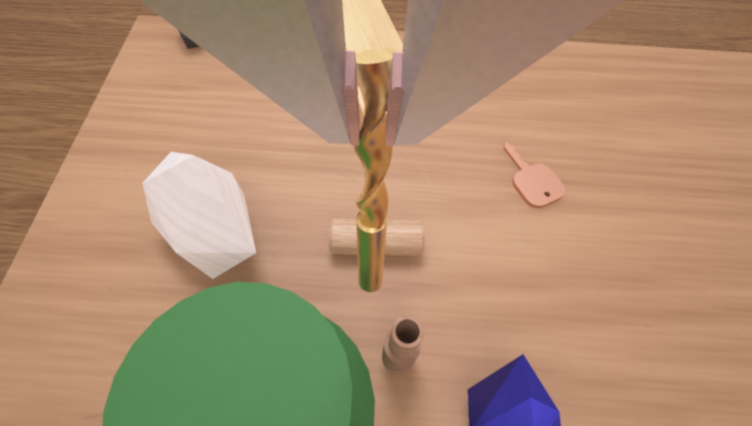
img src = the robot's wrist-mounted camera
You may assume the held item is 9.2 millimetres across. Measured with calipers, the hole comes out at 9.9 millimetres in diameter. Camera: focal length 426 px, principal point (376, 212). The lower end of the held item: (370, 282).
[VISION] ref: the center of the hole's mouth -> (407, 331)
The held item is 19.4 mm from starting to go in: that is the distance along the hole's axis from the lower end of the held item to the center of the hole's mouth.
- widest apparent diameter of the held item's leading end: 19 px
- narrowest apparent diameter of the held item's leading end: 18 px
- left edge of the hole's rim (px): (395, 329)
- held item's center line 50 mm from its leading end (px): (371, 208)
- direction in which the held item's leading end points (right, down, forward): [-0.02, 0.55, 0.83]
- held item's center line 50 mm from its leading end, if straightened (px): (372, 221)
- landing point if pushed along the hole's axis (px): (370, 297)
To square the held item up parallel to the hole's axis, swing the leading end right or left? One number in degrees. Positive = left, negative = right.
+1
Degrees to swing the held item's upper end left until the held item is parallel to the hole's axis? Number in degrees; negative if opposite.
-1
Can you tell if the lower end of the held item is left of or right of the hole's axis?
left
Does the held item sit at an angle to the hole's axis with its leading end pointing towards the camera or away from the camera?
towards
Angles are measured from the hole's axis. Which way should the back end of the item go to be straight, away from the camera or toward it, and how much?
Toward the camera, 5 degrees.
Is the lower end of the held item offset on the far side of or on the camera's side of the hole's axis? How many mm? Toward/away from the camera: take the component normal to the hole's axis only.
far side, 11.0 mm
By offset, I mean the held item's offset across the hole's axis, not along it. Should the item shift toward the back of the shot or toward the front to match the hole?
Toward the front
